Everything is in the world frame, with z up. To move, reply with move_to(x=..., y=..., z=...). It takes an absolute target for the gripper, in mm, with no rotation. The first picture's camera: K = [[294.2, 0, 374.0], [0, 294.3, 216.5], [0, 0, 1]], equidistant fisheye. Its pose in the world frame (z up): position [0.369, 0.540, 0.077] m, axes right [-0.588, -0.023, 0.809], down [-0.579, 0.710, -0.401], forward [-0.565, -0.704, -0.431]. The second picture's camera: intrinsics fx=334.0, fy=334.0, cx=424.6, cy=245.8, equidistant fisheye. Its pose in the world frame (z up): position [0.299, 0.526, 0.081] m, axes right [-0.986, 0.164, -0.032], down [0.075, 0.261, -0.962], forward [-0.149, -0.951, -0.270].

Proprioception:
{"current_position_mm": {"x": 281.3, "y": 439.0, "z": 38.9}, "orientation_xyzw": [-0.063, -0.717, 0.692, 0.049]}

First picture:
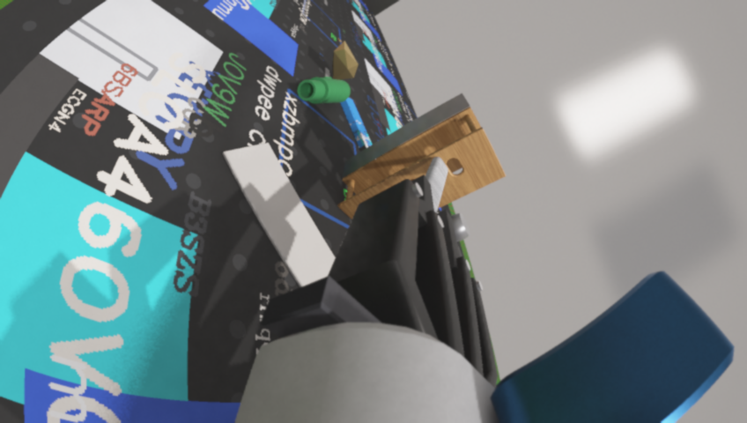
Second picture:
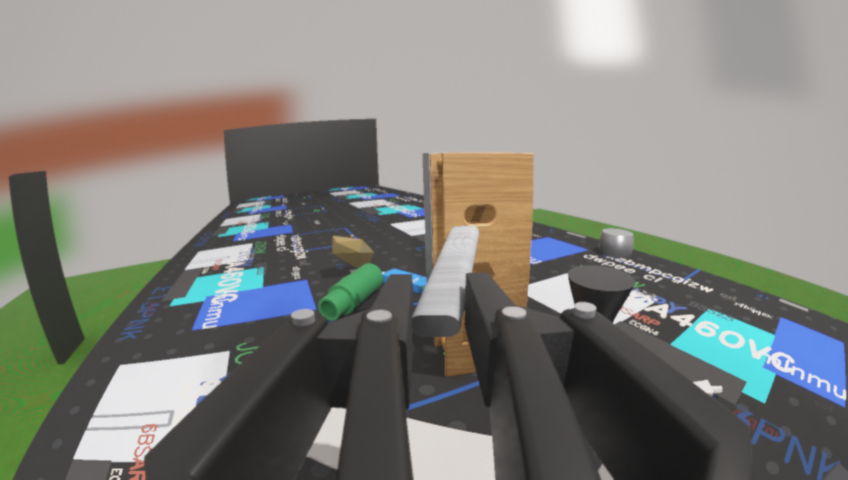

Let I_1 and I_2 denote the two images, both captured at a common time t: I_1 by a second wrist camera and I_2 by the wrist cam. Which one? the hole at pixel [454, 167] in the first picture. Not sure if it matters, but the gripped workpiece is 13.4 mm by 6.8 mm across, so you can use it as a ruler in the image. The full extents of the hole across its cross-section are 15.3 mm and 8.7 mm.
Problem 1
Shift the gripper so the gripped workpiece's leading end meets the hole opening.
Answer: move_to(x=272.7, y=436.6, z=46.2)

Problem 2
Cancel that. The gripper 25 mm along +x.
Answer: move_to(x=306.3, y=439.0, z=38.9)
